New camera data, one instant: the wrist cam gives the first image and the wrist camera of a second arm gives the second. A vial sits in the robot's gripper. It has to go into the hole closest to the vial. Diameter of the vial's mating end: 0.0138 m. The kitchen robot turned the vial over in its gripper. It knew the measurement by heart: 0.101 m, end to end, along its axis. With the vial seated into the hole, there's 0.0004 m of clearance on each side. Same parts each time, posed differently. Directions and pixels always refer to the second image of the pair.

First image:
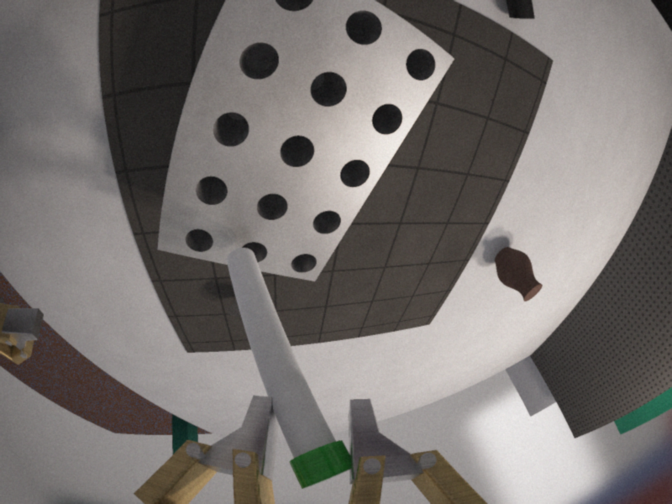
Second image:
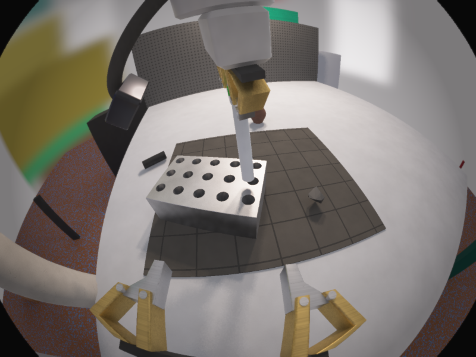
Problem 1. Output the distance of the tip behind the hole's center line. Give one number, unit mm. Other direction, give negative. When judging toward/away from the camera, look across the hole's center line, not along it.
-7

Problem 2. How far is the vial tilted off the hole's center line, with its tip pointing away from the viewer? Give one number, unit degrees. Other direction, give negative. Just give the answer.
-12

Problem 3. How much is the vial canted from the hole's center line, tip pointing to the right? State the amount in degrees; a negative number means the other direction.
3
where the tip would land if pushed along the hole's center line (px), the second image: (248, 185)
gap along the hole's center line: 10 mm

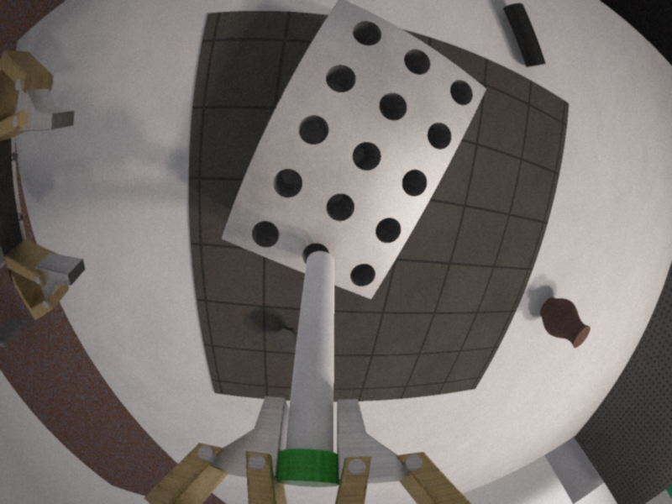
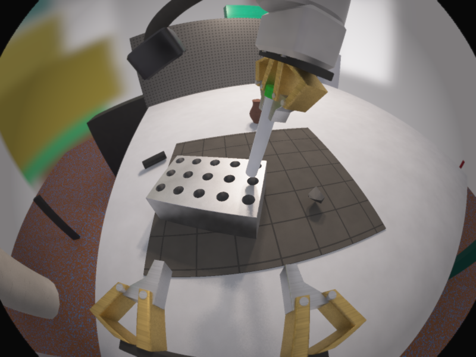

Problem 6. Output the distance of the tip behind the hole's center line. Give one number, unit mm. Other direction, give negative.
2

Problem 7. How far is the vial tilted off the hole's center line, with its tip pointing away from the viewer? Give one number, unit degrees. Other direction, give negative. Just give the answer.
2

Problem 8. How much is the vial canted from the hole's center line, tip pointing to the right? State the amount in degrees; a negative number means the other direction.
-15
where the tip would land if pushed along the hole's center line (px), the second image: (251, 180)
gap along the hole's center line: 10 mm

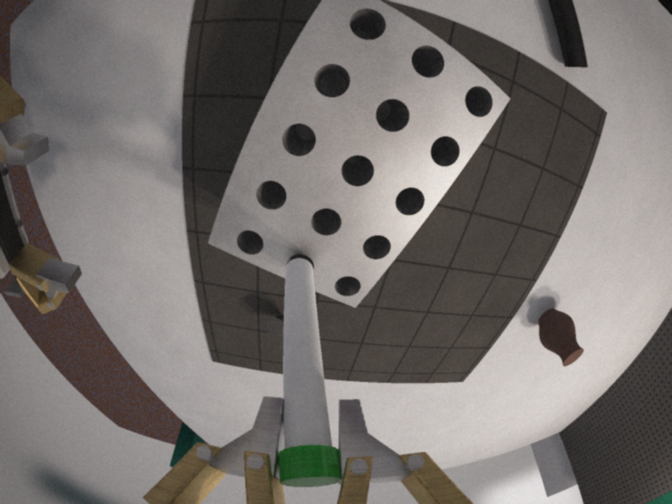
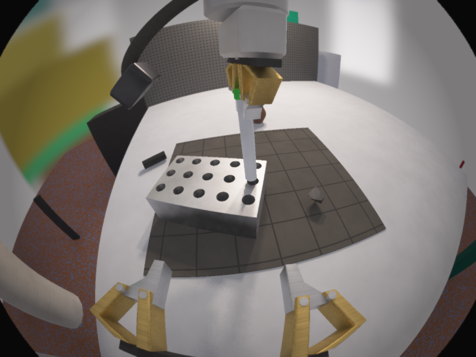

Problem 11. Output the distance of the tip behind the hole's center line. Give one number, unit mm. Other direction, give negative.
-1

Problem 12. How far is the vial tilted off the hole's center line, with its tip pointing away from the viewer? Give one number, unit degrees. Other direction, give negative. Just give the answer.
-7

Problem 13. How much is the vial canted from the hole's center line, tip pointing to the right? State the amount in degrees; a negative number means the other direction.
2
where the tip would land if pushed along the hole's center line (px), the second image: (251, 181)
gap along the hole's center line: 5 mm

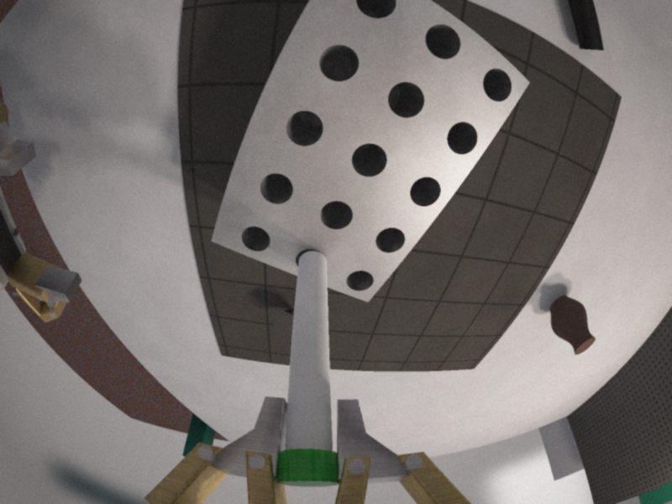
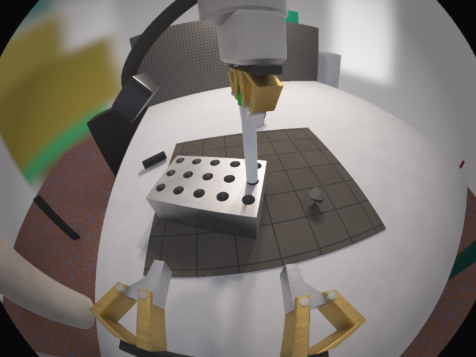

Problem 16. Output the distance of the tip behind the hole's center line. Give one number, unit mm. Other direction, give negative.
1

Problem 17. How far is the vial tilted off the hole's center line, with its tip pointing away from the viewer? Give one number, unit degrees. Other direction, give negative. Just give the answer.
-2

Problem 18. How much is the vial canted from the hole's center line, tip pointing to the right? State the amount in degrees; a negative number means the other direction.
1
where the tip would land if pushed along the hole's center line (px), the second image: (252, 180)
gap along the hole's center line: 0 mm
